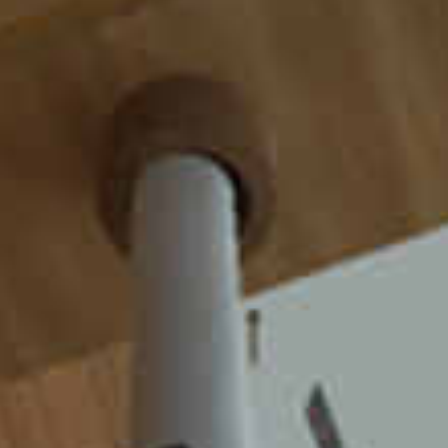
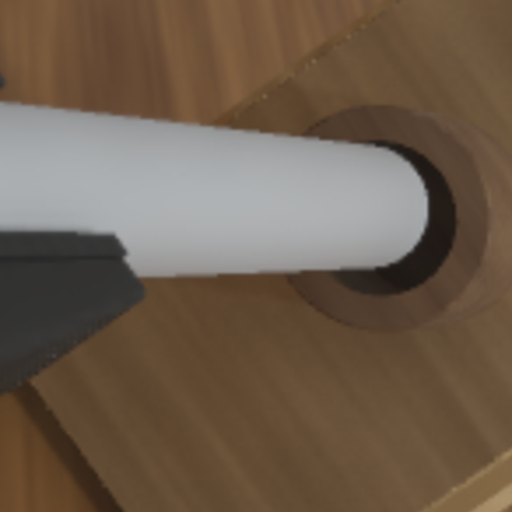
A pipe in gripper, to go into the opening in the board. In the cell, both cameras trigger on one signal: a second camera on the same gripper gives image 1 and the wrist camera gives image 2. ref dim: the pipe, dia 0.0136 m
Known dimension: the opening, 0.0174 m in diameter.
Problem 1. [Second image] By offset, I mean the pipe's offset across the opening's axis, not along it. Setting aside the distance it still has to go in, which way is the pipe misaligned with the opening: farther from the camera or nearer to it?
Farther
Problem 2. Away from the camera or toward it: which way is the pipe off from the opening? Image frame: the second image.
away
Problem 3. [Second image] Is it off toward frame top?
Yes
